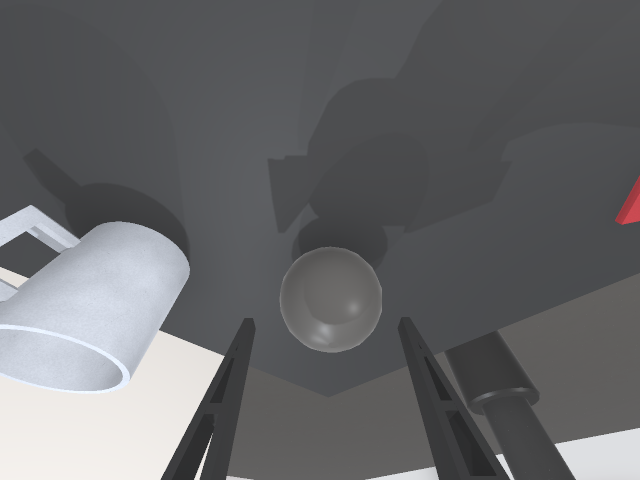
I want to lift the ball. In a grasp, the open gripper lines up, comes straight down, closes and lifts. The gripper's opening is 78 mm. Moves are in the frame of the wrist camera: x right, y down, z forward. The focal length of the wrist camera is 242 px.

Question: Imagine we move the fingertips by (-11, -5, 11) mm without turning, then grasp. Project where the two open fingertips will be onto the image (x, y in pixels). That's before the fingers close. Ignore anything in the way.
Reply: (240, 308) and (375, 308)

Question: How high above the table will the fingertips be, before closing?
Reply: 51 mm

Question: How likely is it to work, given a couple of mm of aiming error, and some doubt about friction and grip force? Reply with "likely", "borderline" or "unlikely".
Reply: unlikely

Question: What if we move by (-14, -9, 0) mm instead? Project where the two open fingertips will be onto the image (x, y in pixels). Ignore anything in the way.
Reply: (228, 307) and (373, 306)

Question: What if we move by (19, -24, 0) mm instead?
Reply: (290, 278) and (435, 278)
